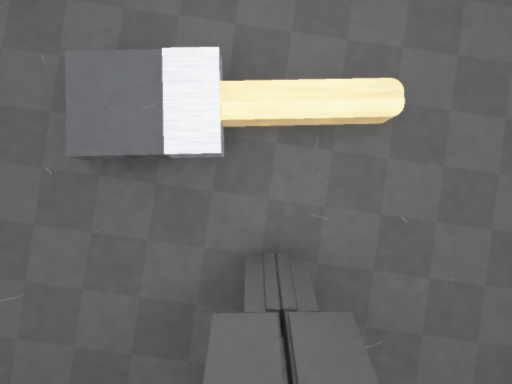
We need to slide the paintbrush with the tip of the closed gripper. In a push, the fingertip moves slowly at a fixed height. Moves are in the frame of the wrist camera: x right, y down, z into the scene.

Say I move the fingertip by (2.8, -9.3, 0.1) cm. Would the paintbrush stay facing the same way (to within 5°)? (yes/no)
no
